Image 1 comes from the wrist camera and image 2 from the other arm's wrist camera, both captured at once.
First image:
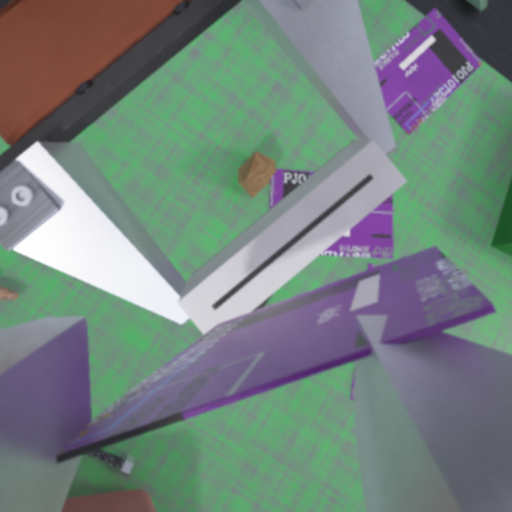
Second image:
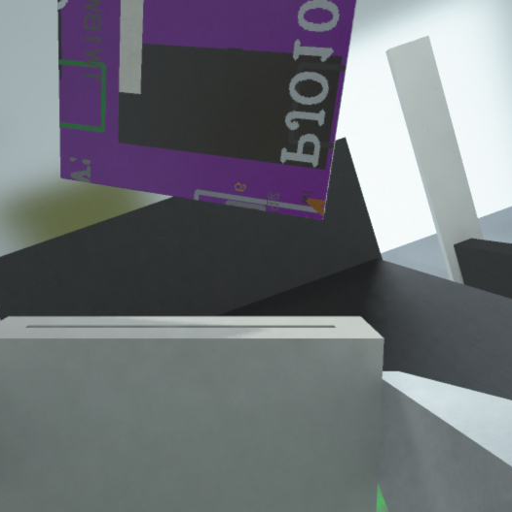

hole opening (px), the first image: [292, 241]
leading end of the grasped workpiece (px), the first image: [325, 287]
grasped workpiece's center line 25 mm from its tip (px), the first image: [314, 303]
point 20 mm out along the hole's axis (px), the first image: [296, 254]
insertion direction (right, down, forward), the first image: [-0.04, -0.02, 1.00]
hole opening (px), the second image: [181, 326]
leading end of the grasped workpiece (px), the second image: [181, 197]
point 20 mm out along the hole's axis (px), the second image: [179, 213]
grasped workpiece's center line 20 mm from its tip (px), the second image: [188, 86]
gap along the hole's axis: 23 mm
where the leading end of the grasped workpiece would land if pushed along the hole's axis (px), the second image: [183, 313]
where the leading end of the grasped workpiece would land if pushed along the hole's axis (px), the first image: [317, 268]
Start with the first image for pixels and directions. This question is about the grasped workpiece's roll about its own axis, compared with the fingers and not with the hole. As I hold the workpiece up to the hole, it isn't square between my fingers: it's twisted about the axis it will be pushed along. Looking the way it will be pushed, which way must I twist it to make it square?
Clockwise
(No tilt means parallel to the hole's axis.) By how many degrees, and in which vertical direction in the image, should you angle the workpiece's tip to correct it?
5° up
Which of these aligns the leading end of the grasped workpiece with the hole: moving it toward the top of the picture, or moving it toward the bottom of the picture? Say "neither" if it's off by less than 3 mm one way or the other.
up
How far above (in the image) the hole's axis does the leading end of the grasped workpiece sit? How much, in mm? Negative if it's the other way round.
-7
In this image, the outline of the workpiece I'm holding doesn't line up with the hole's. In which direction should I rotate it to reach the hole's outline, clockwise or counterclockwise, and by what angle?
Counterclockwise, 19°.
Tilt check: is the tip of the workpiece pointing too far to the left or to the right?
right
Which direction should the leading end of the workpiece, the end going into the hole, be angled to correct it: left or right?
left
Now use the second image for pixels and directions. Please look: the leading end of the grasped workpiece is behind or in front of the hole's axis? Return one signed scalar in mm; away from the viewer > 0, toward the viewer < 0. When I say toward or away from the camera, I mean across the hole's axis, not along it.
10
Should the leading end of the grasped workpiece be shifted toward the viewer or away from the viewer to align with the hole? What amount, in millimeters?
10 mm toward
